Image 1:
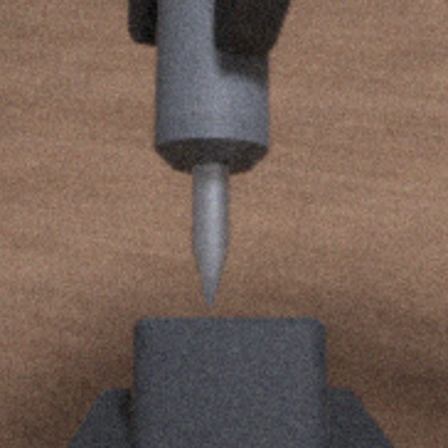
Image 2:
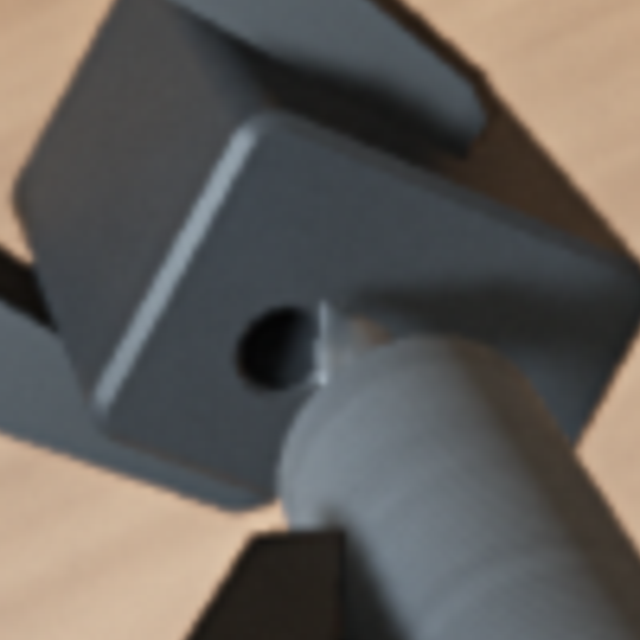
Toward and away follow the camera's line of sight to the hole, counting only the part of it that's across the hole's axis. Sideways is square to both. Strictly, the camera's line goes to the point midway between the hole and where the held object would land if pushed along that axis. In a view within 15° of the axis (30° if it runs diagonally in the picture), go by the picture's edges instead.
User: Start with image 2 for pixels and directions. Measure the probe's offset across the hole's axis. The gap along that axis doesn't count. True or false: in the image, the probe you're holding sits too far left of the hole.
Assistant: False
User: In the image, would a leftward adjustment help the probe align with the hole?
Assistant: Yes
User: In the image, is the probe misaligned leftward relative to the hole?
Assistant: No
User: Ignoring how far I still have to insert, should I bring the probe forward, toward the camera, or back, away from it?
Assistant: I should bring it back.
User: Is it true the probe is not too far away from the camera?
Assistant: Yes
